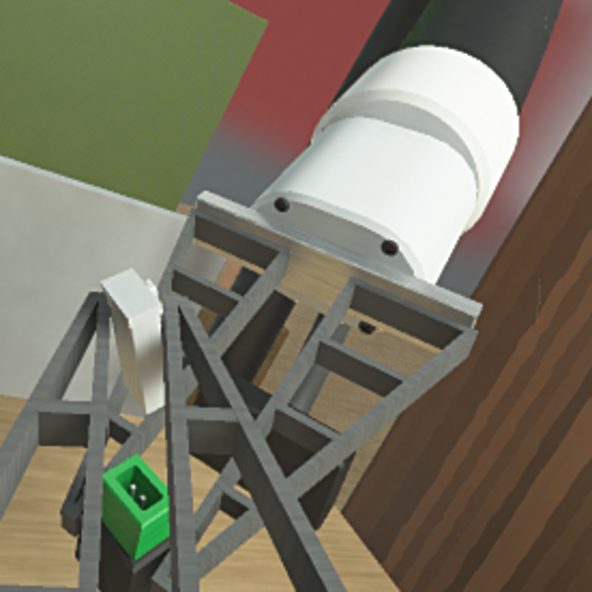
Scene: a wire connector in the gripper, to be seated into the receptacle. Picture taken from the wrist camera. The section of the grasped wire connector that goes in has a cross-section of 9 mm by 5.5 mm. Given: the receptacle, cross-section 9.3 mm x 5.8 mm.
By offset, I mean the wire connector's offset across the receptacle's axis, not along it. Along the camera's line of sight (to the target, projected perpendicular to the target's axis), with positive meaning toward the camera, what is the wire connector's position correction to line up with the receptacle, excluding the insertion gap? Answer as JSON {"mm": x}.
{"mm": -2}
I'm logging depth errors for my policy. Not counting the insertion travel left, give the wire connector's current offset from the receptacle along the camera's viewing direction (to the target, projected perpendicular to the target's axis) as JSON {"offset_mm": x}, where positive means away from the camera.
{"offset_mm": -2}
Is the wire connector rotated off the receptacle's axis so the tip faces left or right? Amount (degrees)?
right, 14 degrees
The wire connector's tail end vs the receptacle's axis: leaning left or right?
left
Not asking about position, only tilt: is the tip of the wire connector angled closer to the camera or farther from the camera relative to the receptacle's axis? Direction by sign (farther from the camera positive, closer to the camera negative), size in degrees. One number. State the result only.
7
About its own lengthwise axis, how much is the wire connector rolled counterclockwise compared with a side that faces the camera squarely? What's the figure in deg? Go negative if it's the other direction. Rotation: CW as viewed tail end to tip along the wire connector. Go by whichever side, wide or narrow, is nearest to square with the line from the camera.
20
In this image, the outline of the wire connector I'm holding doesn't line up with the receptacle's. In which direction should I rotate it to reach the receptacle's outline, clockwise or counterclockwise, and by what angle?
Counterclockwise, 13°.
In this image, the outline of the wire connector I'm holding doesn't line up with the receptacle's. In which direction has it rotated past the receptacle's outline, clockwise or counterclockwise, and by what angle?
Clockwise, 13°.
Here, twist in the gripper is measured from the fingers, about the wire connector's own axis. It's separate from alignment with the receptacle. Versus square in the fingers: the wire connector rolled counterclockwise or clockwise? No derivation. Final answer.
counterclockwise
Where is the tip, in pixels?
(147,391)
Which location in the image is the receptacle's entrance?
(139,487)
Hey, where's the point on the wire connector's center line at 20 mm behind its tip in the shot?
(133,311)
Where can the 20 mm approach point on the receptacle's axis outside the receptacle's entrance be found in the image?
(154,417)
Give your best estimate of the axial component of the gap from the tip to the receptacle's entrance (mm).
28 mm
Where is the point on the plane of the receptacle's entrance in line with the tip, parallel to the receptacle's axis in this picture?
(126,492)
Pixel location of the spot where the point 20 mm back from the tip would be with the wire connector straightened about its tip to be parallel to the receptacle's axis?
(164,306)
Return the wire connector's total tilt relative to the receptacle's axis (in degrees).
16 degrees
